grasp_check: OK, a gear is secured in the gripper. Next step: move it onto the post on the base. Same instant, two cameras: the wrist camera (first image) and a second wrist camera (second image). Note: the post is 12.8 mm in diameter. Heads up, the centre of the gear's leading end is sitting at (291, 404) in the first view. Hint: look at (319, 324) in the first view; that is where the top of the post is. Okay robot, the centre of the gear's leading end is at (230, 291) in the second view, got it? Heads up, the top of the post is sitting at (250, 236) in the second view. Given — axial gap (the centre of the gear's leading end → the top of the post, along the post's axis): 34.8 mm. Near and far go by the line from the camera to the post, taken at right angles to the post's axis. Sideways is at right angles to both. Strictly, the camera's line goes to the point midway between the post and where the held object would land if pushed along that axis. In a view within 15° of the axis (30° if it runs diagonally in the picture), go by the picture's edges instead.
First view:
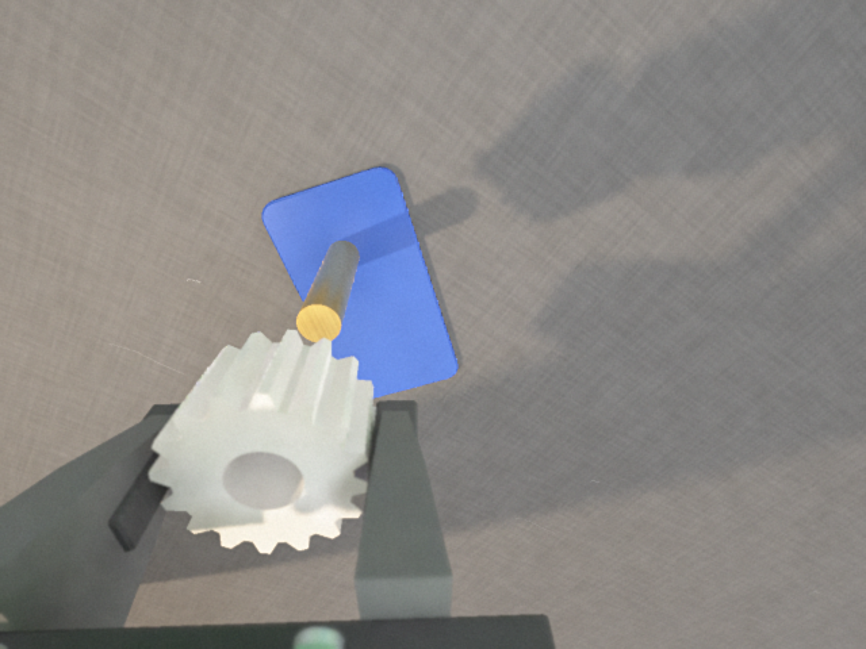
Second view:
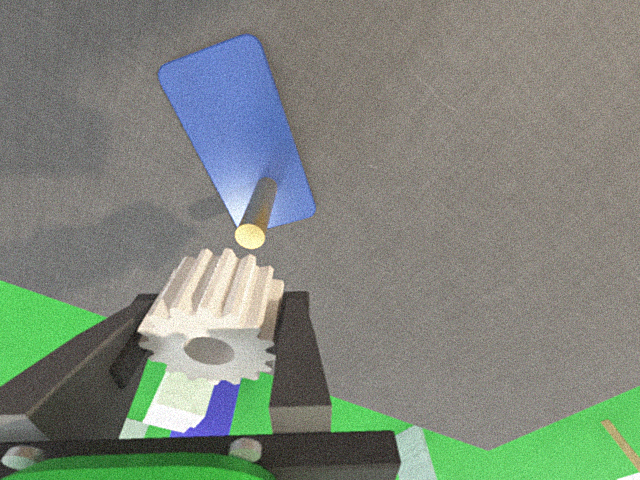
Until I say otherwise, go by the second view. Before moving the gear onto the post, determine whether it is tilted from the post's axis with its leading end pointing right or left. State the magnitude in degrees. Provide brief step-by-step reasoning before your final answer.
Leading end at (230, 291)
20 mm back along its center line: (211, 344)
If it were straight, that would be at (213, 341)
The difference has a component of 0.1 px left
At about 3.69 px/mm, that's 0.1 / 3.69 = 0.0 mm
Its back end leans asin(0.0 / 20) = 0° that way
=> 0 degrees
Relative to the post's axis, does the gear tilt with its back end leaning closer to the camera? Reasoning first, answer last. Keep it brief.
Leading end at (230, 291)
20 mm back along its center line: (211, 344)
If it were straight, that would be at (213, 341)
The difference has a component of 3.0 px farther from the camera
At about 2.22 px/mm, that's 3.0 / 2.22 = 1.4 mm
Its back end leans asin(1.4 / 20) = 4° that way, so its leading end points closer to the camera
=> No
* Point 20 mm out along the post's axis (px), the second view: (240, 265)
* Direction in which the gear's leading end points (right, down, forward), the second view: [0.01, -0.61, 0.80]
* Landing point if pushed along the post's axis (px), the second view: (249, 235)
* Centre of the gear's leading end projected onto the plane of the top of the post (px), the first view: (319, 325)
